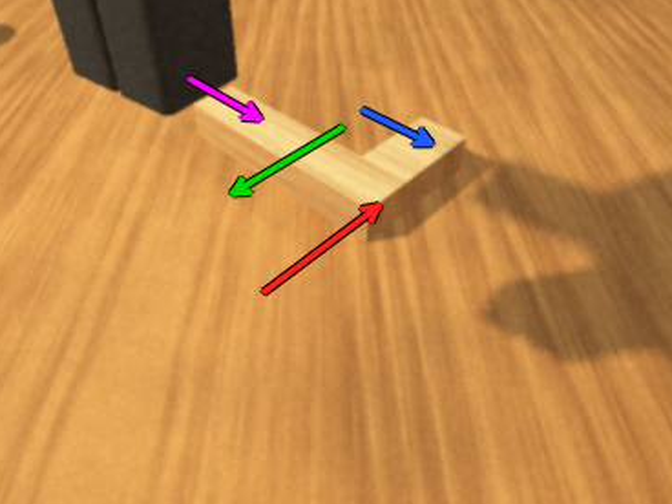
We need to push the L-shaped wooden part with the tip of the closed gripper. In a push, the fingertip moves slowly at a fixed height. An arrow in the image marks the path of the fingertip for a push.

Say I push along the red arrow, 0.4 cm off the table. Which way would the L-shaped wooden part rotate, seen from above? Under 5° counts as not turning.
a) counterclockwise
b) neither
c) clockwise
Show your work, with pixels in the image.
The push goes from [264, 291] to [378, 206].
In the image, it goes mostly right.
The center of mass is at [324, 157]. Projected to the push's height, it's at [324, 163].
The push's line passes below the center of mass.
Pushing right, below the center of mass, turns it counterclockwise.
Answer: a
